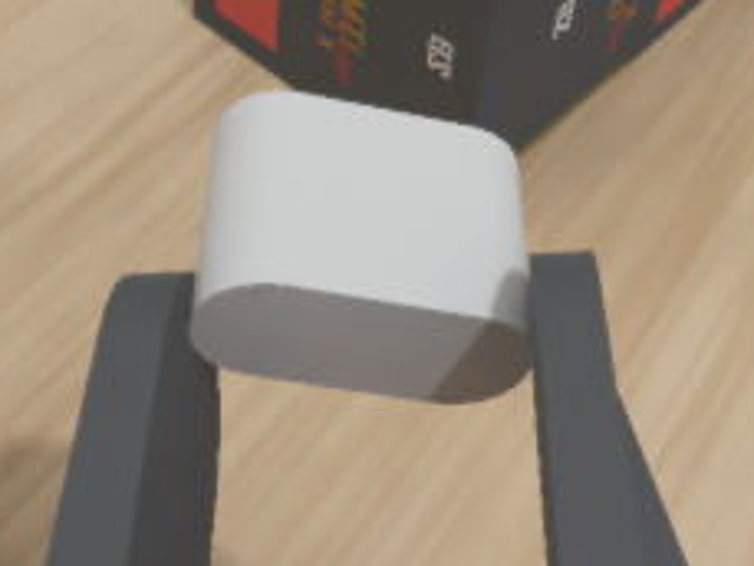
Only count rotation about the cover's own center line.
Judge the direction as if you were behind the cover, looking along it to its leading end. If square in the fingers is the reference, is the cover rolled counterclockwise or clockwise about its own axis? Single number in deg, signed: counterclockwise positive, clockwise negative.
-21.3
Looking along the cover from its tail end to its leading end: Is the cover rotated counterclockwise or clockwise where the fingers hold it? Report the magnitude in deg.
clockwise, 21.3°
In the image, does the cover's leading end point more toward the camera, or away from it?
away
